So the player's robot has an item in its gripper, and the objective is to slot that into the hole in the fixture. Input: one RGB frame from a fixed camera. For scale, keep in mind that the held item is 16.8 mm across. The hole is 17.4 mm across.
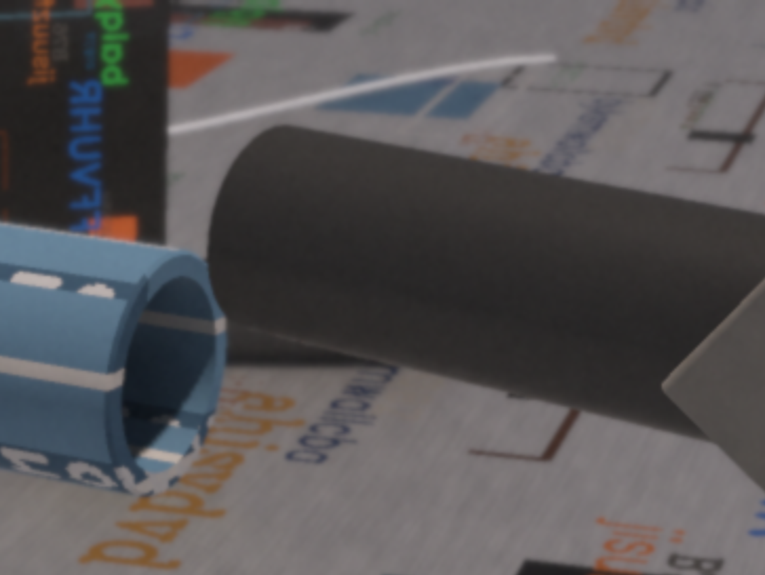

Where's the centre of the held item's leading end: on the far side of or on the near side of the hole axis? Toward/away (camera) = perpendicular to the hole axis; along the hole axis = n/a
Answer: Near side
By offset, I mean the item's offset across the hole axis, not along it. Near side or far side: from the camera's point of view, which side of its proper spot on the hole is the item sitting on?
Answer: Near side
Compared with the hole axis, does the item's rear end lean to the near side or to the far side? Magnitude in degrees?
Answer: 10° to the near side
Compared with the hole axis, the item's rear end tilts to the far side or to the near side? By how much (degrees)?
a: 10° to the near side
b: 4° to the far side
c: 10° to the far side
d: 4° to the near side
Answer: a
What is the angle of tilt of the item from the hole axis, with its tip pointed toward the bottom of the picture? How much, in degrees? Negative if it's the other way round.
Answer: -4
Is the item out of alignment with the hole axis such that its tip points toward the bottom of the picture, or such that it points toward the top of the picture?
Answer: Up
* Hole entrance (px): [170, 375]
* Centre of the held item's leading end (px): [271, 227]
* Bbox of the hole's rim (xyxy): [121, 276, 216, 472]
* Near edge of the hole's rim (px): [124, 370]
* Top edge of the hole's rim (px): [186, 276]
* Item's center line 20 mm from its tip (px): [479, 272]
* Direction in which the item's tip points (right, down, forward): [-0.73, -0.26, 0.63]
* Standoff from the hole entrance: 12.8 mm
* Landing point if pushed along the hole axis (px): [133, 208]
